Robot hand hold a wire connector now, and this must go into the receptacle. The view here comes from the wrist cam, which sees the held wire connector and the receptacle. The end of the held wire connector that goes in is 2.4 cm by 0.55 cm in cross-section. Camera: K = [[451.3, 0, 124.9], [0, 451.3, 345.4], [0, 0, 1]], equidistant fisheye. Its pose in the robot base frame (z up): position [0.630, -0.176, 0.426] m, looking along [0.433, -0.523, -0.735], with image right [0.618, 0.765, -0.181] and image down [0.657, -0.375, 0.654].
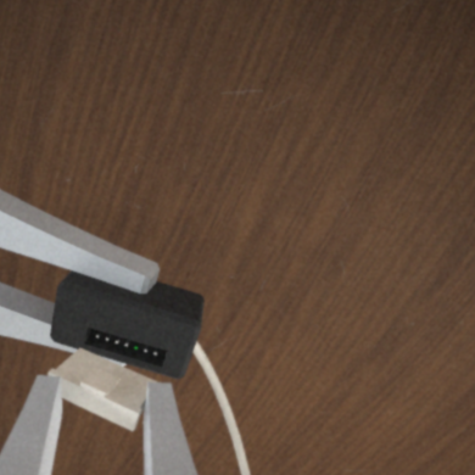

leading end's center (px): (116, 371)
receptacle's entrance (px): (125, 347)
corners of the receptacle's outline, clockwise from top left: (87, 327), (167, 351), (162, 367), (84, 343)
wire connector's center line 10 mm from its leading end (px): (100, 389)
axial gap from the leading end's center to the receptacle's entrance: 10 mm
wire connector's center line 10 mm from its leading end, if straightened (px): (107, 392)
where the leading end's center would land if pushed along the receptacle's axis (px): (123, 354)
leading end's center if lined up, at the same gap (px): (117, 364)
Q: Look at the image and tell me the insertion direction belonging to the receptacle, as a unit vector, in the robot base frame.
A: [0.18, -0.11, -0.98]
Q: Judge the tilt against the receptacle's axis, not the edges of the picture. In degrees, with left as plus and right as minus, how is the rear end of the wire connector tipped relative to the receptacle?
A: +11°
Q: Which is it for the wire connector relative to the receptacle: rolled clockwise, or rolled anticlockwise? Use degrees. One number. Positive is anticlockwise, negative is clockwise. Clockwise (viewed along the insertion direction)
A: -1
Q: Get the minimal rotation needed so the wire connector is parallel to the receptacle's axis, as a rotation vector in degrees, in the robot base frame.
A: [-7, 9, -2]
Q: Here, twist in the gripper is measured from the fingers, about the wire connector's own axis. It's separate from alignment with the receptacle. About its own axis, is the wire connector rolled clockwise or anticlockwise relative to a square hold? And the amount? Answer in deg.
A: 10° clockwise
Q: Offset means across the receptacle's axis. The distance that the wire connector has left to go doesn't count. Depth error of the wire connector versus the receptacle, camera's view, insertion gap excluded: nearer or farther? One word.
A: farther
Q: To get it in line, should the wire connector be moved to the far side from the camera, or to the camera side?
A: To the camera side, 2 mm.
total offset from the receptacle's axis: 2 mm
